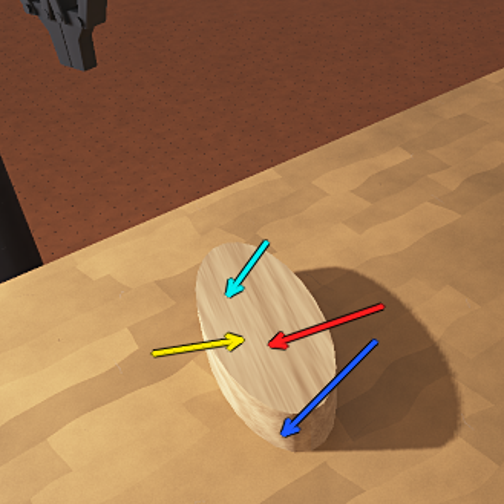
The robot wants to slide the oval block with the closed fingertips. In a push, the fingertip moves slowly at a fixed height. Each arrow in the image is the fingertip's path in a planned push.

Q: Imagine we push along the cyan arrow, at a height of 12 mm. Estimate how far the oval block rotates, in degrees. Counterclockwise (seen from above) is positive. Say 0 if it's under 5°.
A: 14
